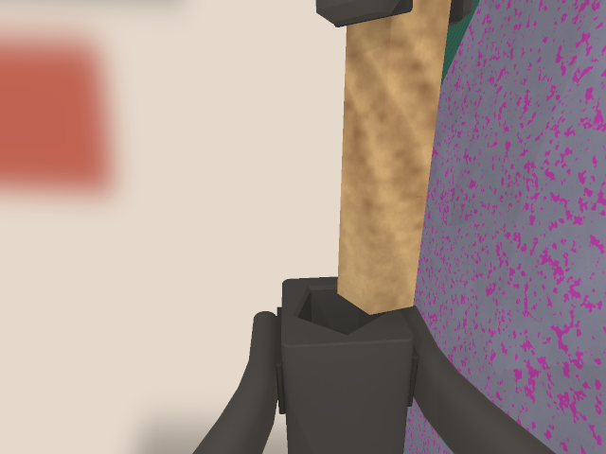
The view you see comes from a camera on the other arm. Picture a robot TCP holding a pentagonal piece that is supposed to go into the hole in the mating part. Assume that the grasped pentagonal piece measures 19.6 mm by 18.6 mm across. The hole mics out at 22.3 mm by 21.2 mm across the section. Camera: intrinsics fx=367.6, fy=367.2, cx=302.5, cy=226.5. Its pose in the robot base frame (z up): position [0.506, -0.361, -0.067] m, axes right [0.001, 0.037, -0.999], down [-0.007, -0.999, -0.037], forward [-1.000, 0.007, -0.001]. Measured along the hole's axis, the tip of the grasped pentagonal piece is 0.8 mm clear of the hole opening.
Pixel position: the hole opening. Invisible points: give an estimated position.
(339, 304)
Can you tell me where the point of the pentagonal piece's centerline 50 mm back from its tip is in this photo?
(391, 95)
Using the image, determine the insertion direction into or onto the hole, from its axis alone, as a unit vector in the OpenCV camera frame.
[0.03, 0.94, 0.35]
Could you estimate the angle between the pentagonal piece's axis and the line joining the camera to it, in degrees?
58.6°
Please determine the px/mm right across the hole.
3.9
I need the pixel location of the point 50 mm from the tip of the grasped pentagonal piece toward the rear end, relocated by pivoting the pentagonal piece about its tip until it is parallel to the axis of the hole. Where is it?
(384, 95)
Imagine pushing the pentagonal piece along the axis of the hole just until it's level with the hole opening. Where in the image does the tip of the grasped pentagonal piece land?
(375, 295)
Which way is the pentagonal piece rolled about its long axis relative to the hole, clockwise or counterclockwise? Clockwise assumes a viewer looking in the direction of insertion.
clockwise
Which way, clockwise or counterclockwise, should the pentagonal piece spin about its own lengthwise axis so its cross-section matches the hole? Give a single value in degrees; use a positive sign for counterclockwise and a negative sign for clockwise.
+21.2
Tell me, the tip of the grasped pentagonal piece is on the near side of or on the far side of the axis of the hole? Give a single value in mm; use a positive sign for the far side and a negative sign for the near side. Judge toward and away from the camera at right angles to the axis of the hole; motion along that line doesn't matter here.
+5.2
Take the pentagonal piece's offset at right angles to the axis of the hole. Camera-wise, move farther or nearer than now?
Nearer
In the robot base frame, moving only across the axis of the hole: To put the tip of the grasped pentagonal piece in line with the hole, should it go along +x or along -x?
+x
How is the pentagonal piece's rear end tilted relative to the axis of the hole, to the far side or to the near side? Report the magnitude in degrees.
near side, 1.2°
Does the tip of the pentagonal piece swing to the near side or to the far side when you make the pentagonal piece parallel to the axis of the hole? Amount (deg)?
near side, 1.2°
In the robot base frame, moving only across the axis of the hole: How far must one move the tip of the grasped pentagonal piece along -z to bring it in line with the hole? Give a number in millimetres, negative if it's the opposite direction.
-10.0
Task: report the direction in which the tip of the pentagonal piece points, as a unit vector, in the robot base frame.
[-0.38, -0.93, -0.04]
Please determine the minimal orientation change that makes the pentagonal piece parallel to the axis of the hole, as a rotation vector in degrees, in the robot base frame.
[1, -1, 1]
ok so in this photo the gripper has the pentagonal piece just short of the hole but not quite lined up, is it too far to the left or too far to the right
too far to the right
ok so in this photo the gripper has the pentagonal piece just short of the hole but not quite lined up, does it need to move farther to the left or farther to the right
farther to the left
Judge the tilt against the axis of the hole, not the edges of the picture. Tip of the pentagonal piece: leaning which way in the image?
Left
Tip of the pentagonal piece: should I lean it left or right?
Right.
